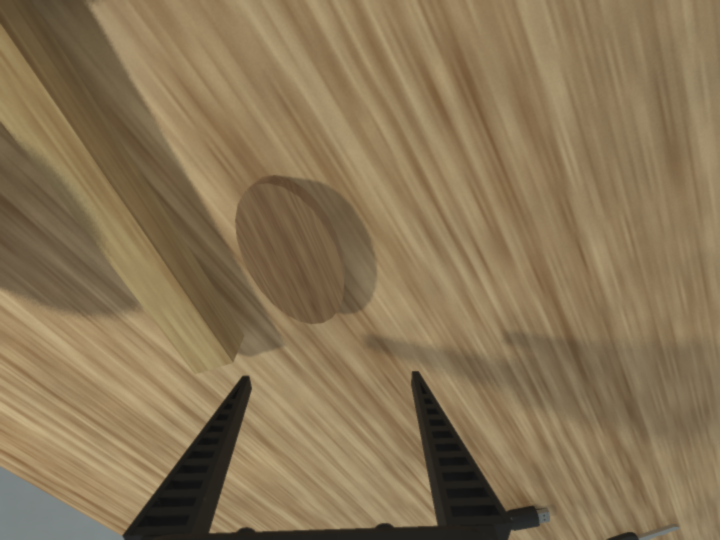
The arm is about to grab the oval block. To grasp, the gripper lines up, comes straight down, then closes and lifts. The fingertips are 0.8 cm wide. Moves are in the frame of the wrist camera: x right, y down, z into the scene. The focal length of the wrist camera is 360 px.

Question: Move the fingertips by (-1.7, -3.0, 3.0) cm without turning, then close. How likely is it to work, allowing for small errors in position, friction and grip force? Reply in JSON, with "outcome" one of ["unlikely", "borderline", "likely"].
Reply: {"outcome": "borderline"}

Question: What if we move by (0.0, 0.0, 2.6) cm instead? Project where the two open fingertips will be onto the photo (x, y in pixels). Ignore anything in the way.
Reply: (266, 366) and (404, 362)

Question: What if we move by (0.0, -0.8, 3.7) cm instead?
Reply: (272, 345) and (401, 342)
